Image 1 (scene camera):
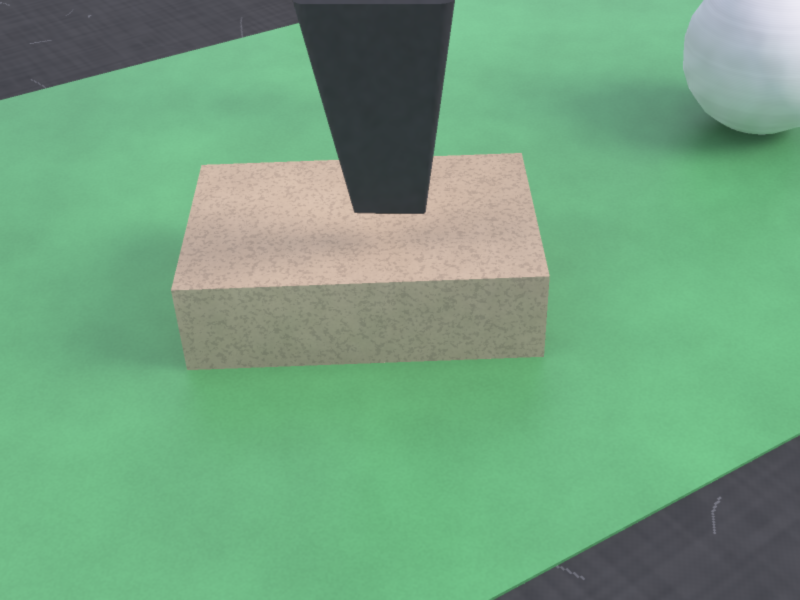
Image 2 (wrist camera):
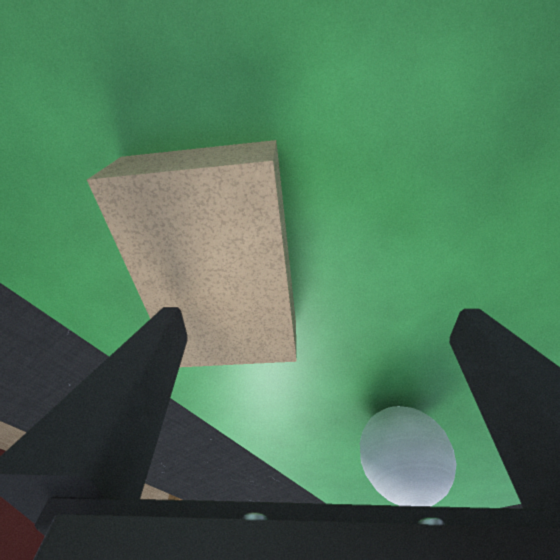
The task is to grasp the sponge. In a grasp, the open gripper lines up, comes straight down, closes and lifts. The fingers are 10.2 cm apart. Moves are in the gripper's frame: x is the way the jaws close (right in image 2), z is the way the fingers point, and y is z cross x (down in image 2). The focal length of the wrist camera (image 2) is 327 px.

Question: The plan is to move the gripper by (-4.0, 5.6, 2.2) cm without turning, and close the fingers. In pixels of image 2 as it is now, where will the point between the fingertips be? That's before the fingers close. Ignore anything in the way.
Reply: (235, 371)

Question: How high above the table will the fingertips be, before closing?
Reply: 1.4 cm

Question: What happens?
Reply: The fingers miss it, and close on air.

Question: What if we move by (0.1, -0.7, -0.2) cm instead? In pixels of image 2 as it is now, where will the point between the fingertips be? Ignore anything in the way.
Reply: (320, 314)
